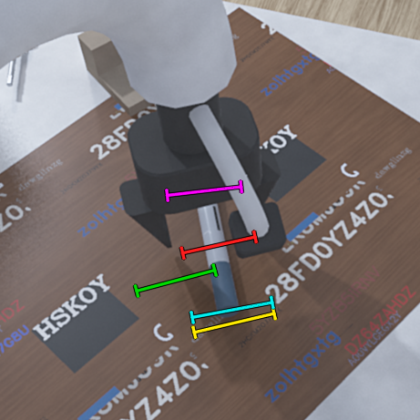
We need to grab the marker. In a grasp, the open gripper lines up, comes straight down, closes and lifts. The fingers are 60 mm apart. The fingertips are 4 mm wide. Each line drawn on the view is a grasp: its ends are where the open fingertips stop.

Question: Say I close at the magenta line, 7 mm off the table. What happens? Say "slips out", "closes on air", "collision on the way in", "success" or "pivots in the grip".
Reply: success
